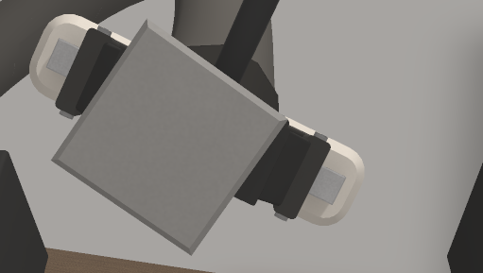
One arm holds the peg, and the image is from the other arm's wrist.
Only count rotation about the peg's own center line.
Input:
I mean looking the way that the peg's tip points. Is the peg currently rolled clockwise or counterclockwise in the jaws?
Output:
counterclockwise
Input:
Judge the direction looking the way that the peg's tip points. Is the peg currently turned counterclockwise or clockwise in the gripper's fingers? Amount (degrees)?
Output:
counterclockwise, 9°
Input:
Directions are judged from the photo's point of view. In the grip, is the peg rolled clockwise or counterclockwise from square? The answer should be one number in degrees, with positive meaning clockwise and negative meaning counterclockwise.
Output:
9
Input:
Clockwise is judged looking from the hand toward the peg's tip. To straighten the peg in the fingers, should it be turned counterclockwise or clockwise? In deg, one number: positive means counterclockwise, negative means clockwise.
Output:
-9
